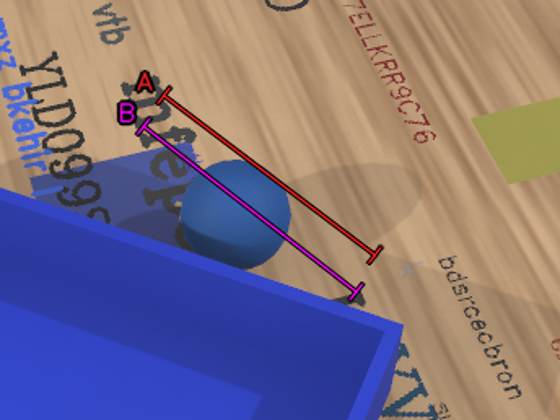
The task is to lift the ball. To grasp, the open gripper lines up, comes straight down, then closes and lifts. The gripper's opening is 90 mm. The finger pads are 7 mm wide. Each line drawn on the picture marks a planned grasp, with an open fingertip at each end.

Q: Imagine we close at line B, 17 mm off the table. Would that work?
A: Yes.
